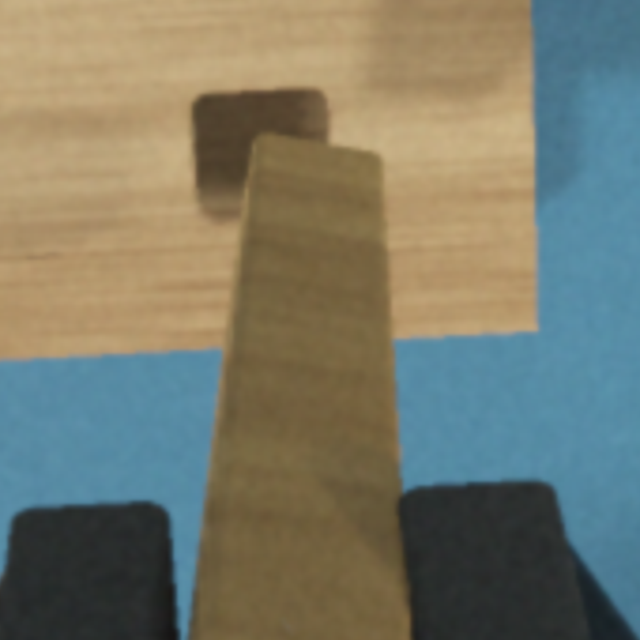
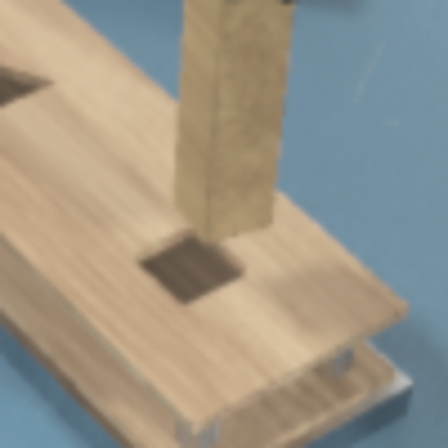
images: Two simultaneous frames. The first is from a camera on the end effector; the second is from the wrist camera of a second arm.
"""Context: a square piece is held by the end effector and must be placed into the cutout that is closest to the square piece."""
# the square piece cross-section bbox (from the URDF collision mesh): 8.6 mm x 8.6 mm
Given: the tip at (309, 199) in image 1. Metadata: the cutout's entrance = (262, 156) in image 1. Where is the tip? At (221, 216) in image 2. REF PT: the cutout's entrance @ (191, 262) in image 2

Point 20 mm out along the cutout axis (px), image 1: (269, 315)
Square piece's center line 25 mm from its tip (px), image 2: (237, 24)
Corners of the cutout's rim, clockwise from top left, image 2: (130, 255), (198, 221), (252, 270), (183, 305)
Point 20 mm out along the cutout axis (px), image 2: (202, 128)
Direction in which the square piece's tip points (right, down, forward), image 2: [-0.03, 0.73, 0.69]
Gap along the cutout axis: 9 mm
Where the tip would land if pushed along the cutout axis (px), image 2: (216, 273)
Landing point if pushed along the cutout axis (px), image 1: (303, 137)

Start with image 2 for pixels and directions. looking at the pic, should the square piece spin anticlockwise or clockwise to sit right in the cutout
anticlockwise

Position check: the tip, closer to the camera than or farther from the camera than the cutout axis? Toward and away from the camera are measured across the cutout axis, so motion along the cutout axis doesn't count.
Closer

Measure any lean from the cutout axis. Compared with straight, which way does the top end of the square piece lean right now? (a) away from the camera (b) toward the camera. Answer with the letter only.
a

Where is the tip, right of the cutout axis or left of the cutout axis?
Right

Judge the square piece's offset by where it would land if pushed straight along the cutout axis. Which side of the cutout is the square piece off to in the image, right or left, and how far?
Right, 3 mm

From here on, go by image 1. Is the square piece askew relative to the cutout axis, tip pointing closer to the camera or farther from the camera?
Farther
